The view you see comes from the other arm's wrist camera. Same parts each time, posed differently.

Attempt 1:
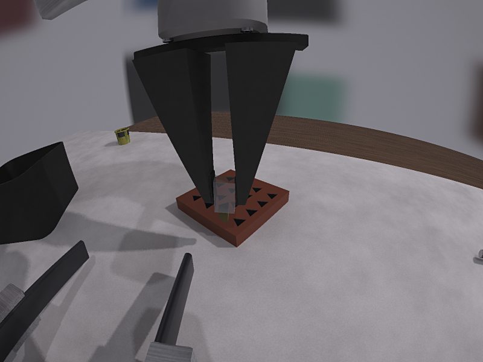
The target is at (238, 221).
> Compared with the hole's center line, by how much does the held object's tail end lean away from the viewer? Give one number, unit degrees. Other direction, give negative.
-4
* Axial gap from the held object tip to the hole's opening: 9.4 mm

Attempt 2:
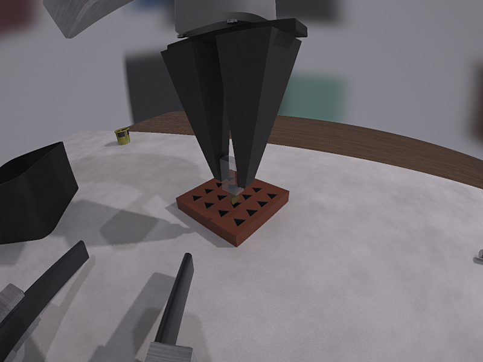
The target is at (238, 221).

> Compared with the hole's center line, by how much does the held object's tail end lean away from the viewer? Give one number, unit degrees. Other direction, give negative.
-1
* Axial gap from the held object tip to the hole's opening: 15.6 mm

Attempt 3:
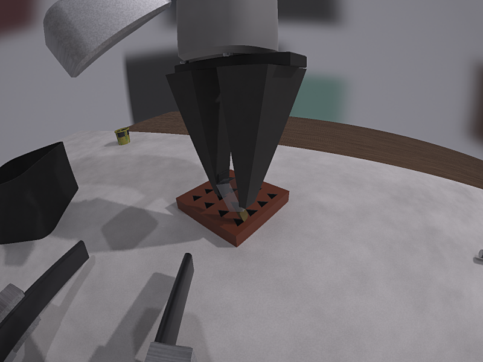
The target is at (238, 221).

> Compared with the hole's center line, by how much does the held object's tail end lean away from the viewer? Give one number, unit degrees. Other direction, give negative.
+8
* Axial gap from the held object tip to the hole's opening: 1.2 mm

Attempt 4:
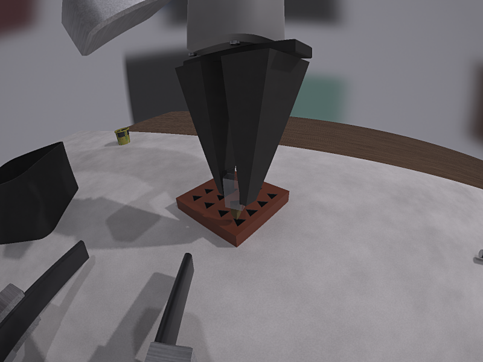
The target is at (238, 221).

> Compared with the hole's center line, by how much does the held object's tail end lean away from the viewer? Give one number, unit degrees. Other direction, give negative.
0
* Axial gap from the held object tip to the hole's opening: 4.3 mm

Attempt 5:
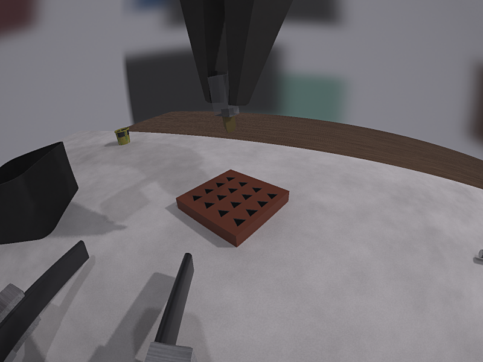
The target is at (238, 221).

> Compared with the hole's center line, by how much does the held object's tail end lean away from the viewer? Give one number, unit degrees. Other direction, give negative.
-3
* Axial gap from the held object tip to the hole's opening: 67.1 mm

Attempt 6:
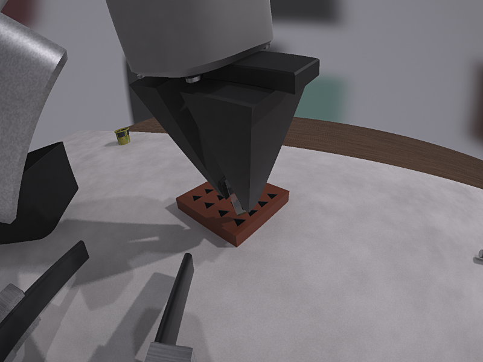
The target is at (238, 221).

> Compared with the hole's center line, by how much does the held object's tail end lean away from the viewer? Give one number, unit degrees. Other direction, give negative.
-20
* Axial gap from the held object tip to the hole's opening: 5.4 mm

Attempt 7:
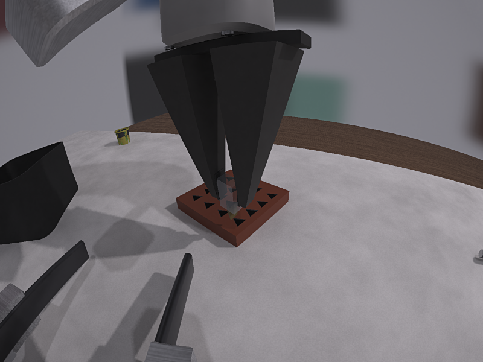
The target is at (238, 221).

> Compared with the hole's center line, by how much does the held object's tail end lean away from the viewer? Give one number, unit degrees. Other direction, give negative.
-10
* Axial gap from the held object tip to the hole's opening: 8.1 mm

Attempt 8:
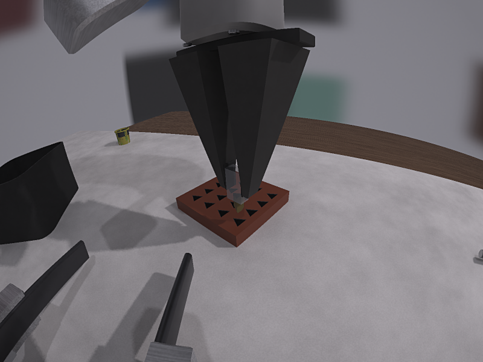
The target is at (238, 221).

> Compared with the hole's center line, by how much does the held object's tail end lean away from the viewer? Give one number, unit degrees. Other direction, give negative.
0
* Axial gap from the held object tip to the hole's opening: 9.9 mm
